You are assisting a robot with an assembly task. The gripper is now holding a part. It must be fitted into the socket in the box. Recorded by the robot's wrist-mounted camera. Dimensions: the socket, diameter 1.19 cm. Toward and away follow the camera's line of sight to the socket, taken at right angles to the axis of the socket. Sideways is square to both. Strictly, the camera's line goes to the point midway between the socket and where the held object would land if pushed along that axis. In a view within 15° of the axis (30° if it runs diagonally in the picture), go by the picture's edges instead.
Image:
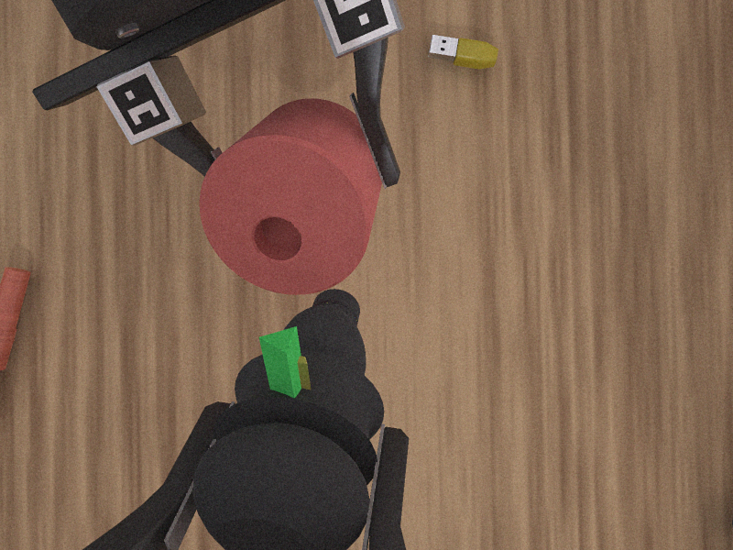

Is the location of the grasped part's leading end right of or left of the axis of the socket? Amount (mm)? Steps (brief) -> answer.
Tip at (337, 306), socket at (277, 240)
Gap along the axis ≈ 9.0 mm
Pushed straight in, it lands at (342, 286)
Its miss has a component of 78.6 px right
Scale that way ≈ 4.0 px/mm
Offset = 78.6 / 4.0 = 19.6 mm
Answer: right, 19.6 mm
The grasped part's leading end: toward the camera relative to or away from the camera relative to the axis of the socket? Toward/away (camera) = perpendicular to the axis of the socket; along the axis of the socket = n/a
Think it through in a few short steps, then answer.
Tip at (337, 306), socket at (277, 240)
Gap along the axis ≈ 9.0 mm
Pushed straight in, it lands at (342, 286)
Its miss has a component of 17.6 px away from the camera
Scale that way ≈ 3.36 px/mm
Offset = 17.6 / 3.36 = 5.2 mm
Answer: away
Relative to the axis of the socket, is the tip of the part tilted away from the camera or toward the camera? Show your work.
If it were straight, the part would be seen about 36° from end-on
It's seen about 41° from end-on
Its back end leans 41 - 36 = 5° away from the camera, so its tip points toward the camera
Answer: toward
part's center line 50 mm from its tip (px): (278, 506)
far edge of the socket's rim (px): (270, 259)
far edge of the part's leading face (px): (329, 321)
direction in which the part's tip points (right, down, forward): [0.14, -0.58, 0.81]
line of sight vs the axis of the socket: 32°
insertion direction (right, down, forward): [0.11, -0.51, 0.85]
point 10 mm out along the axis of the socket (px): (265, 260)
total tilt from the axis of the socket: 5°
